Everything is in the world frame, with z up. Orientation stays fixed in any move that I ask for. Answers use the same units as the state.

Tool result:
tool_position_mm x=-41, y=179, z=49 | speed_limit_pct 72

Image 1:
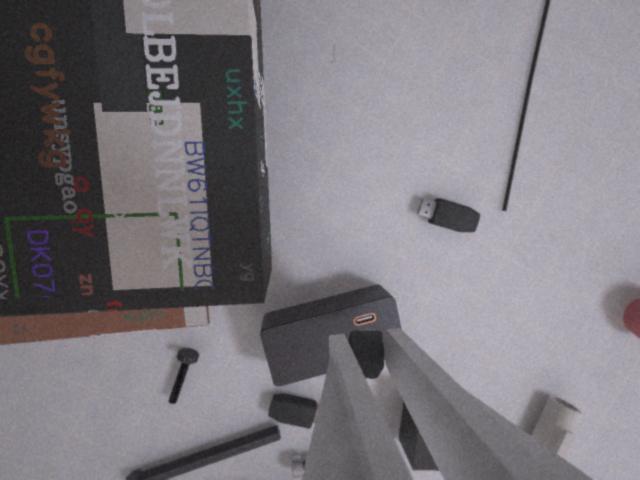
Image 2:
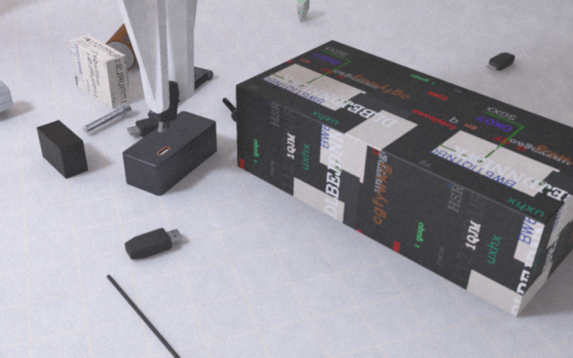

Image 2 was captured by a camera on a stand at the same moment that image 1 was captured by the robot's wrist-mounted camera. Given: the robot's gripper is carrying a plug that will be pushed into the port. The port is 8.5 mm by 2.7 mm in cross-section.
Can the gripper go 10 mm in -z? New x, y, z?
x=-41, y=179, z=39
